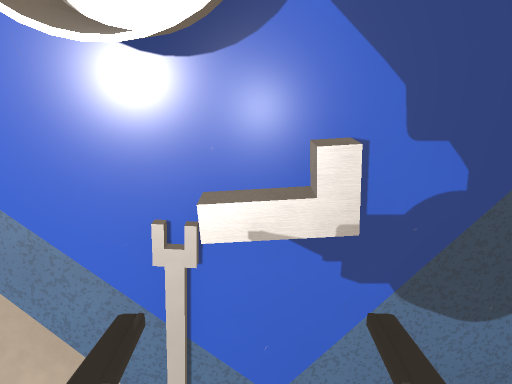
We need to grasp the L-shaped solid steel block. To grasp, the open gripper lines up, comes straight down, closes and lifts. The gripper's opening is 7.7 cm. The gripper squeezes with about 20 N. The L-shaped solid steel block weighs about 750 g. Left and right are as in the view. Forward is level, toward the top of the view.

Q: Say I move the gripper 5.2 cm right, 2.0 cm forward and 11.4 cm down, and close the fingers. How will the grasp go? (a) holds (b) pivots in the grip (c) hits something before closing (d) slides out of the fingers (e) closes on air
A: a

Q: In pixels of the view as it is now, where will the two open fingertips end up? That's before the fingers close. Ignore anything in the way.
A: [276, 178] and [394, 178]
